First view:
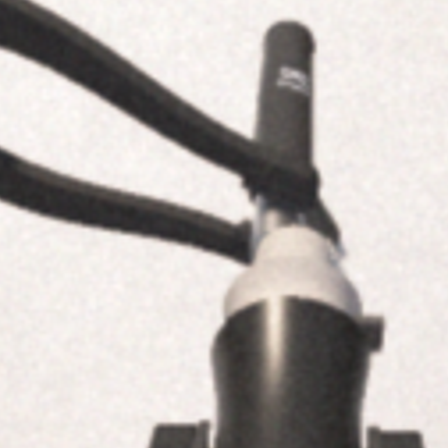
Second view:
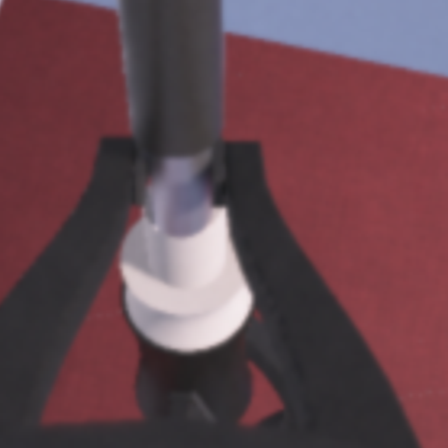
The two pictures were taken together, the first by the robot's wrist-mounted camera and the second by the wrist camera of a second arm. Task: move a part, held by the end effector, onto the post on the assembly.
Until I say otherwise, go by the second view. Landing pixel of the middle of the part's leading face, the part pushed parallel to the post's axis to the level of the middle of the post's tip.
[184, 199]
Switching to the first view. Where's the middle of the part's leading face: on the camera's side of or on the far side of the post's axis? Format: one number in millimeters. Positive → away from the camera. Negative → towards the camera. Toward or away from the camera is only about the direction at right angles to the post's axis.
0.3
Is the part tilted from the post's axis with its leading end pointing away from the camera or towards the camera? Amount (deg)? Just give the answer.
0°
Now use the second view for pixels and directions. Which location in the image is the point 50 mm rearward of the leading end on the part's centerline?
[190, 323]
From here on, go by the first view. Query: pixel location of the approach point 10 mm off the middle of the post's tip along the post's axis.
[275, 282]
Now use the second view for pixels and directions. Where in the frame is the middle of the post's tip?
[182, 215]
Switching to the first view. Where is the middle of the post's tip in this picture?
[276, 255]
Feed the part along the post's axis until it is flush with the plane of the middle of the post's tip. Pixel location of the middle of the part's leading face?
[294, 257]
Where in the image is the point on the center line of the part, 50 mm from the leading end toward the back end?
[289, 411]
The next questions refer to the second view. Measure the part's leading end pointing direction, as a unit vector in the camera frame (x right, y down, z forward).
[-0.01, -0.72, -0.70]
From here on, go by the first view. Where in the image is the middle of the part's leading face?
[294, 258]
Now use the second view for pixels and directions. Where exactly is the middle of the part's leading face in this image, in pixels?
[184, 200]
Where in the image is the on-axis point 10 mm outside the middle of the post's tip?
[184, 244]
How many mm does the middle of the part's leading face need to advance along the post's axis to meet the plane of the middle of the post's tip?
0.2 mm
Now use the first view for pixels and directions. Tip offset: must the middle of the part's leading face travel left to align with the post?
Yes
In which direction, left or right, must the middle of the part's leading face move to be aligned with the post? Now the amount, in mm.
Left, 4.0 mm
